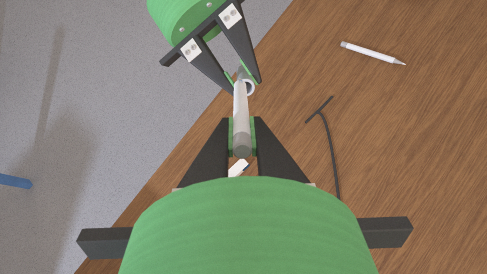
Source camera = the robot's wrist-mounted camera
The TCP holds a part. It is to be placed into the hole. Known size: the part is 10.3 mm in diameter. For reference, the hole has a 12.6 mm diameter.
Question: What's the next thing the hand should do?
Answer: Shift the part 4.9 mm to the right and 11.7 mm away from the viewer. Then push it straight in.
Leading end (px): x=239, y=78
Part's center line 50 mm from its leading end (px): x=240, y=98
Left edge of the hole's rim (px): x=239, y=88
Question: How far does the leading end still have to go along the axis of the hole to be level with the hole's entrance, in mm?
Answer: Unclear at this size: roughly 0 to 24 mm. A closer look would help.
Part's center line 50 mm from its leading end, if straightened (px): x=240, y=98
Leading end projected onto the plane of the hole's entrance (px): x=239, y=76
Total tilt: 0 degrees
